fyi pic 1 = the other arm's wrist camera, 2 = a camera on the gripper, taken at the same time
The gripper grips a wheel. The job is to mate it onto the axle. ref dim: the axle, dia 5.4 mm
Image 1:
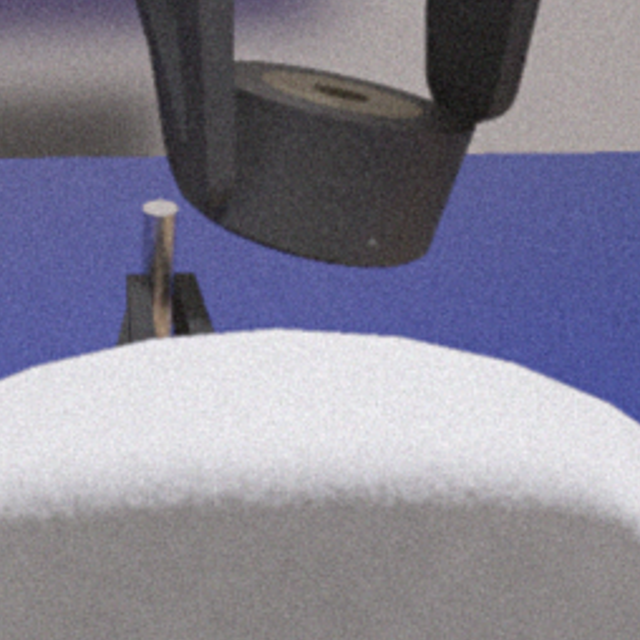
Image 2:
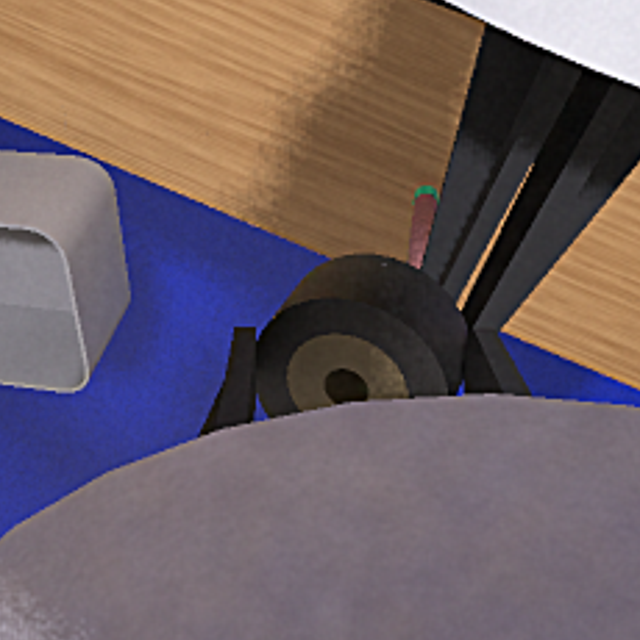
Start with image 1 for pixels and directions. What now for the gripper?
Swing the wheel's tail end 10 degrees to the left and 7 degrees toward the viewer, pivoting on its leading end. Shift the wheel 19.2 mm to the left and 25.2 mm away from the viewer. Then push it straight on.
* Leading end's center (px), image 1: [302, 217]
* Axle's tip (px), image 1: [160, 207]
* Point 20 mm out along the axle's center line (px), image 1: [165, 82]
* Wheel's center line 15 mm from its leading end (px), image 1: [339, 95]
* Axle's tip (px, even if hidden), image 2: [400, 454]
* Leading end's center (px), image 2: [375, 337]
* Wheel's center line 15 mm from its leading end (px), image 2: [346, 387]
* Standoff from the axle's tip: 11.8 mm
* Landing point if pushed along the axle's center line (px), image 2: [381, 302]
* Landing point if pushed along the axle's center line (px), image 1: [291, 300]
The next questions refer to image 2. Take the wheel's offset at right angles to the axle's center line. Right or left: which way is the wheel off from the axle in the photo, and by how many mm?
Left, 6.5 mm
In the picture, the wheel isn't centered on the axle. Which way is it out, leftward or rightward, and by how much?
Leftward, 6.5 mm
